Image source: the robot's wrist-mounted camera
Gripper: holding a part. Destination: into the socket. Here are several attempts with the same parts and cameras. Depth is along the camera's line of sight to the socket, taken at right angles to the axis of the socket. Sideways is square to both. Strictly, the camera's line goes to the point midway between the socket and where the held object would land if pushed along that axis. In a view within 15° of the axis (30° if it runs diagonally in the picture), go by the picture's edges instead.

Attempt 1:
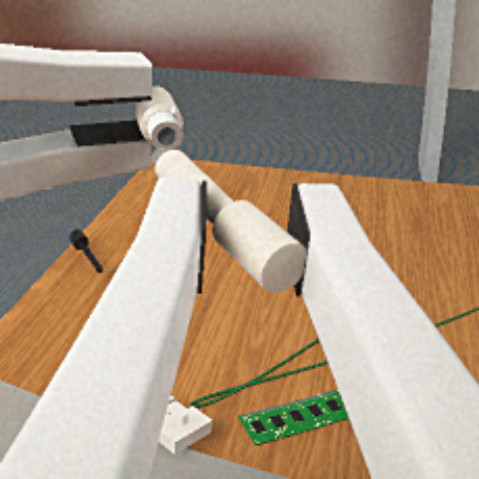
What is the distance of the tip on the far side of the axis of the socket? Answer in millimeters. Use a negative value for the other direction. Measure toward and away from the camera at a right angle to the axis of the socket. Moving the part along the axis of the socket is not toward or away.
-1.5
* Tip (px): (160, 156)
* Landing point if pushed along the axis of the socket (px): (152, 136)
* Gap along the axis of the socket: 11.7 mm

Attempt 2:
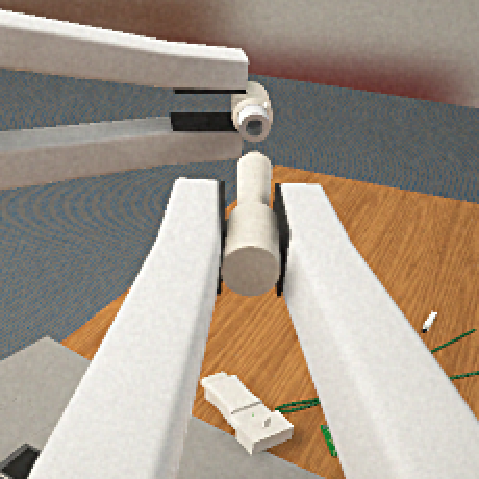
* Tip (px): (254, 159)
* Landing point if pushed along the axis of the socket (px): (249, 128)
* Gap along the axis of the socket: 19.7 mm

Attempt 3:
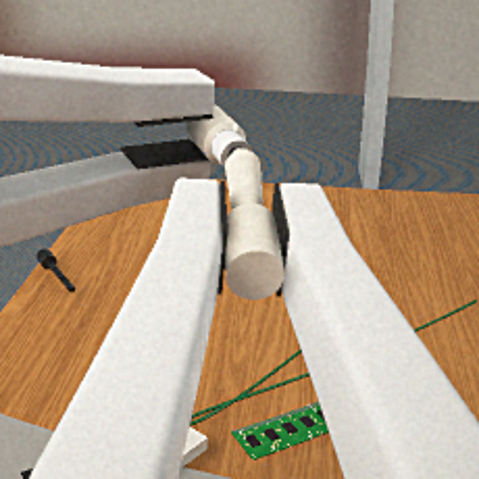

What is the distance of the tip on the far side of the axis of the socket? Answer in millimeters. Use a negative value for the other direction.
-0.7
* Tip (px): (241, 155)
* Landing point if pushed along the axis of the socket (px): (237, 151)
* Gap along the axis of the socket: 2.5 mm

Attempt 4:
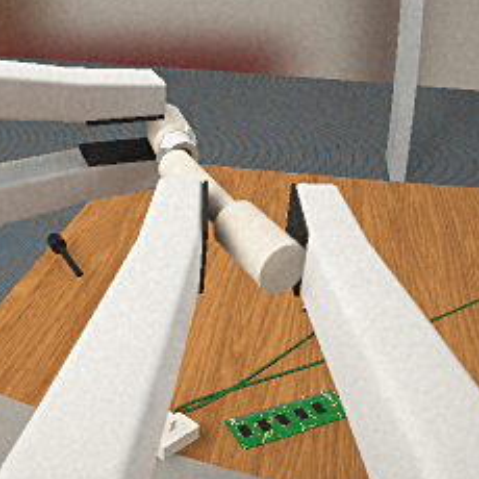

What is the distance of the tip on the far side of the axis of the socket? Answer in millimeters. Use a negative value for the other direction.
-6.0
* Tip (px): (164, 155)
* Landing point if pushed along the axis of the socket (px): (158, 144)
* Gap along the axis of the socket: 6.4 mm

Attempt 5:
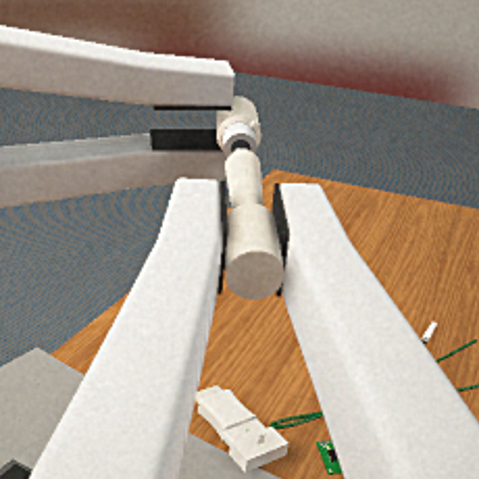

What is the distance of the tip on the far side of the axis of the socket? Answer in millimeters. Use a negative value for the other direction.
0.0
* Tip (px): (241, 155)
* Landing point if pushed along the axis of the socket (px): (240, 148)
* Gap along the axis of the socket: 4.1 mm

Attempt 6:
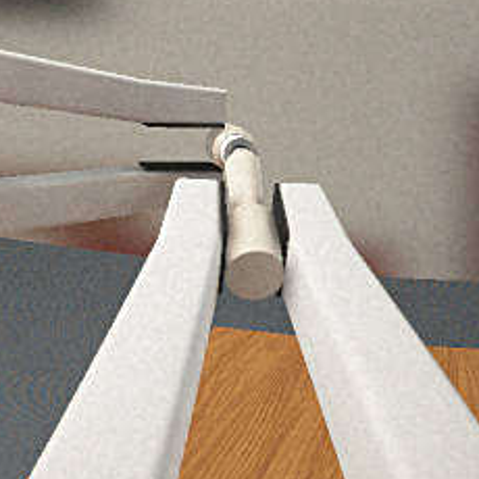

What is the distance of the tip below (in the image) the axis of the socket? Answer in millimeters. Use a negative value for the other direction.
0.1
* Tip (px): (241, 155)
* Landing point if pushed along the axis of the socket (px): (240, 155)

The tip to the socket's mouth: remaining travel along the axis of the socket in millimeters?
Hard to tell from nearly end-on: roughly 0 to 16 mm. A look from the side would settle it.
